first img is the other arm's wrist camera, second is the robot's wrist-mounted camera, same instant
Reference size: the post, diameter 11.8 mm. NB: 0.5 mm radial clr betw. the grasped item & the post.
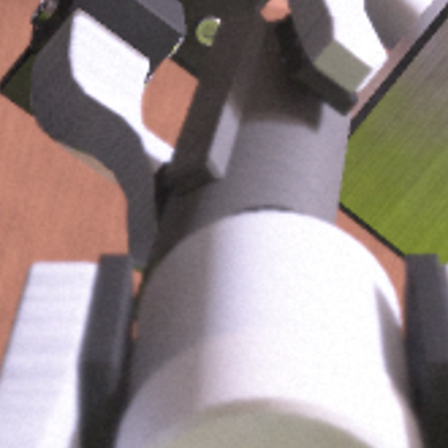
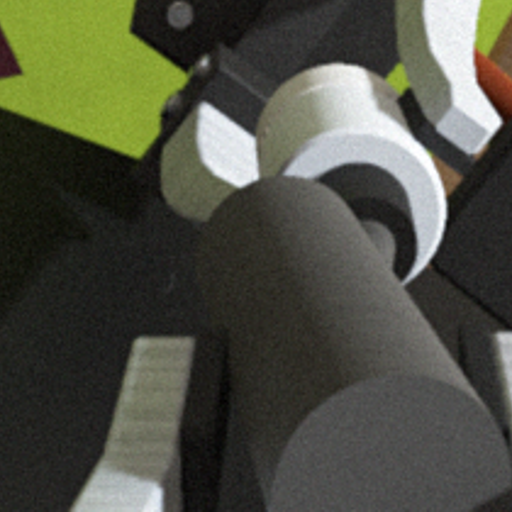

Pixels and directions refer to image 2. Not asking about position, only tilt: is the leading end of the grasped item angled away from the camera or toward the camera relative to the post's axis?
away
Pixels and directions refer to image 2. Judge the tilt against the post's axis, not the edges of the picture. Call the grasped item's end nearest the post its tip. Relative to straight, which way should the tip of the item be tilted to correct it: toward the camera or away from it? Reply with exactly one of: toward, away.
toward
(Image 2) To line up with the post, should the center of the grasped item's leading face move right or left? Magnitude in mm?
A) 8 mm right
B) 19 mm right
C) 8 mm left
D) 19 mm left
A
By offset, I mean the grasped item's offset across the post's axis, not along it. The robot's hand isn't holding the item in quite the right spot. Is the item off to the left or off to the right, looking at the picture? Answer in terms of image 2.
It's off to the left.
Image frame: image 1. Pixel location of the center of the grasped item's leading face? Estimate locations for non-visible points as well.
(225, 319)
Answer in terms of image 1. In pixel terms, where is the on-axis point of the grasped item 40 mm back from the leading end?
(275, 119)
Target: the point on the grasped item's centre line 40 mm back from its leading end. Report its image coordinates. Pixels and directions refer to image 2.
(365, 433)
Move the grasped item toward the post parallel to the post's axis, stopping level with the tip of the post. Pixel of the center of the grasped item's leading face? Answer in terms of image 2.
(279, 252)
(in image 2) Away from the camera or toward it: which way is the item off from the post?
toward
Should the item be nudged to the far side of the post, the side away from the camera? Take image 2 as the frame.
Yes
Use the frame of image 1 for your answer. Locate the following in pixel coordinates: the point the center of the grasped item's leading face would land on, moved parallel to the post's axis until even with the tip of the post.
(225, 325)
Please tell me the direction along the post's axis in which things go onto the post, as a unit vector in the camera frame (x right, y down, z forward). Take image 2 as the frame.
[-0.10, -0.16, 0.98]
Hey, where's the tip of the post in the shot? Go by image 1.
(268, 231)
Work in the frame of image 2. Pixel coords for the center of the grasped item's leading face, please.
(279, 256)
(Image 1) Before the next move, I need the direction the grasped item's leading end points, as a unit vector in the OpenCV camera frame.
[-0.11, 0.26, -0.96]
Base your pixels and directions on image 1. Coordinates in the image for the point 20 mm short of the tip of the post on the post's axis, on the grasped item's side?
(268, 136)
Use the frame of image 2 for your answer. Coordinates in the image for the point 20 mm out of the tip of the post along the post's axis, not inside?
(398, 364)
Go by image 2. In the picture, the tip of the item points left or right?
left
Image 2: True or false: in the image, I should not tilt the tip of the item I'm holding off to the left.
True
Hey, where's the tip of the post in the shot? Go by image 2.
(372, 273)
